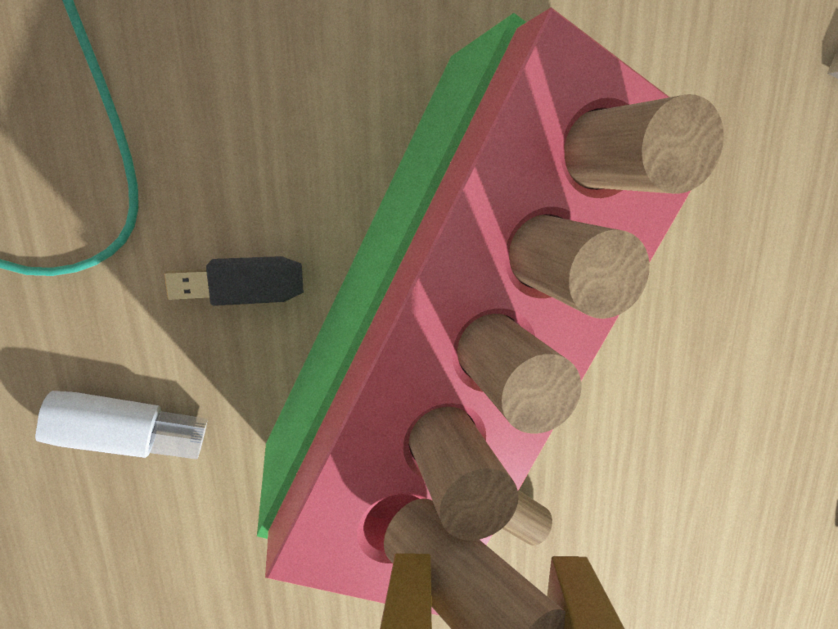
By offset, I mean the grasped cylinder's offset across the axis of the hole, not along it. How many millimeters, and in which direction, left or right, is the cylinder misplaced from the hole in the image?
3.2 mm, right

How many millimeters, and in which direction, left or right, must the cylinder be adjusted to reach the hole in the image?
3.2 mm, left

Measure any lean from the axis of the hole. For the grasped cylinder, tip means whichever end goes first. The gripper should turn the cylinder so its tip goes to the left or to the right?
So the tip goes to the right.

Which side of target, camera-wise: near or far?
Near.
